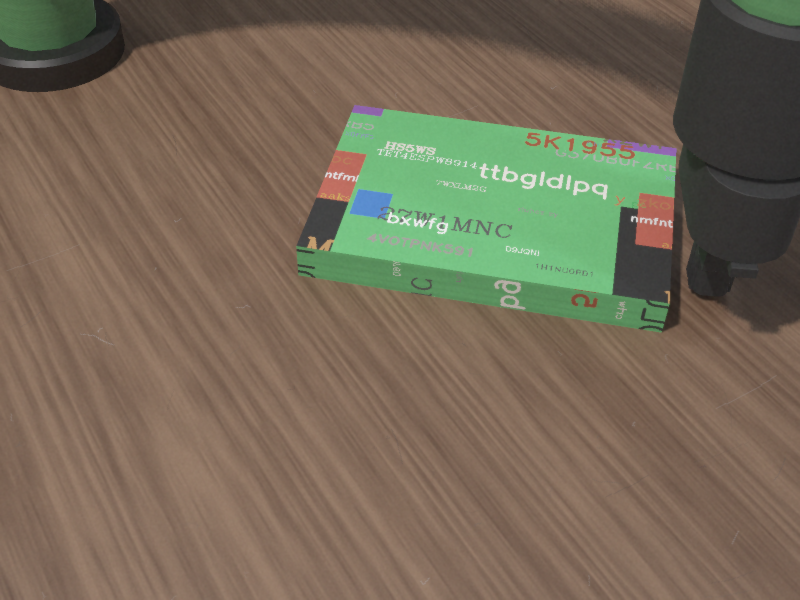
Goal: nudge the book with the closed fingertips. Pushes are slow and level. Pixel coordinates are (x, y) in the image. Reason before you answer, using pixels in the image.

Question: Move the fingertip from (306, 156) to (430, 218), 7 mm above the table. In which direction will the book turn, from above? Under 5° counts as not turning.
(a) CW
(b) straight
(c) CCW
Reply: Center of mass: (495, 209)
Looking along the push, its line passes 24 mm right of the center of mass.
Pushing on the right turns it counterclockwise.
Answer: c
